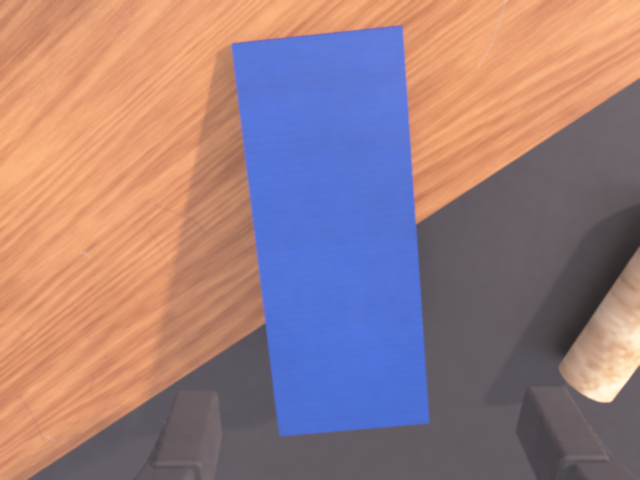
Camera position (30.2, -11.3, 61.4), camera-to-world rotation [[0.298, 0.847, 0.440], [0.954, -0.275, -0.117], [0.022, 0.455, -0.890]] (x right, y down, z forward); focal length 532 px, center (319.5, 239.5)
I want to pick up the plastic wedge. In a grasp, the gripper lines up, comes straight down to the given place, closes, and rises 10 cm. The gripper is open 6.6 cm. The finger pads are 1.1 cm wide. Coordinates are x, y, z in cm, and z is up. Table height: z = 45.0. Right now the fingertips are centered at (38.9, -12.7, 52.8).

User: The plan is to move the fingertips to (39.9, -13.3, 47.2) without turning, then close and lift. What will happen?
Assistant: It's held firmly, and lifts cleanly.

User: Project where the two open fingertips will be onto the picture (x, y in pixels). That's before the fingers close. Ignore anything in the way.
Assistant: (237, 312) and (441, 310)

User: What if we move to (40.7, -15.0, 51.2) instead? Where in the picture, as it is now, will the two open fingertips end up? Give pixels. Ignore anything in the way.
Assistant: (173, 438) and (421, 435)

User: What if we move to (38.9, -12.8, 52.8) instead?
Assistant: (213, 415) and (512, 412)
